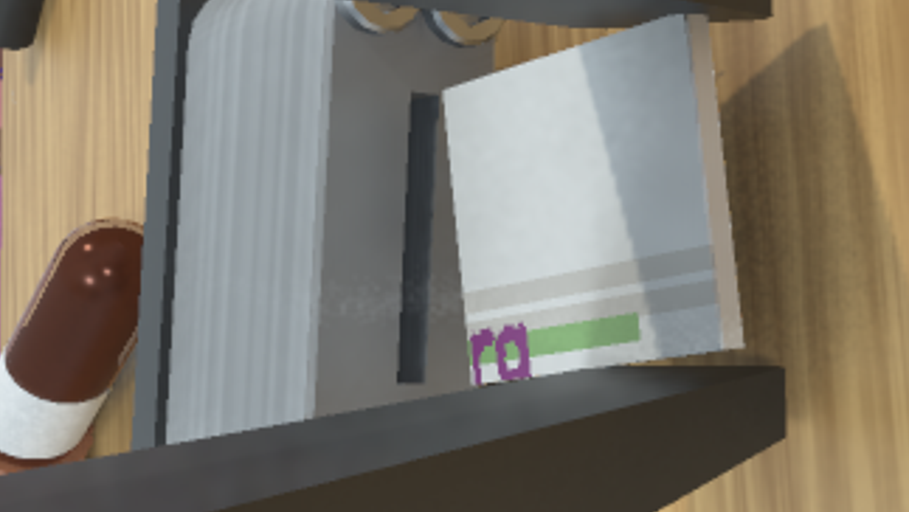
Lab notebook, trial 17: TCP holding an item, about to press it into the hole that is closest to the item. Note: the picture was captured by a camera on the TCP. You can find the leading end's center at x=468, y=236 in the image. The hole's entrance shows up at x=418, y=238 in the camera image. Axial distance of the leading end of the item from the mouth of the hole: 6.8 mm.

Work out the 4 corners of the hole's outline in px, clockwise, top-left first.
x=410, y=91, x=439, y=95, x=426, y=384, x=396, y=384
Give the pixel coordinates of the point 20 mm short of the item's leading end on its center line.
x=614, y=202
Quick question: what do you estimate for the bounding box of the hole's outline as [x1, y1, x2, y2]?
[396, 91, 439, 384]
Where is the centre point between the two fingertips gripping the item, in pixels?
x=690, y=195
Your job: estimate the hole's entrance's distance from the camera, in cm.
15.9 cm
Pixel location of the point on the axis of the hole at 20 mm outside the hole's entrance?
x=541, y=230
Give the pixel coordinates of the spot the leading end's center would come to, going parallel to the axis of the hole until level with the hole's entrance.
x=428, y=239
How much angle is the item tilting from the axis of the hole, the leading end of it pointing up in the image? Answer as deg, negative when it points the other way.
-6
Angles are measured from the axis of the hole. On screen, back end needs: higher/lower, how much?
Lower, 6°
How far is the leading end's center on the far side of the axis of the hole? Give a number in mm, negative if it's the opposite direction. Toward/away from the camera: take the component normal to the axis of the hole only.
+1
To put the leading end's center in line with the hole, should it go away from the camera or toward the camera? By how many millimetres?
1 mm toward
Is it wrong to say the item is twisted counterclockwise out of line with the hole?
No
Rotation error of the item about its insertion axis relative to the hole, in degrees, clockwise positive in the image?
-6
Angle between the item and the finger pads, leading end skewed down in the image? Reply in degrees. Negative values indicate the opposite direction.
+7
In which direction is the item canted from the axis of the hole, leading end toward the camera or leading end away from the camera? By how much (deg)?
4° toward
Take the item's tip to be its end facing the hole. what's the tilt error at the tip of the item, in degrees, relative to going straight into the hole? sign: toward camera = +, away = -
+4°
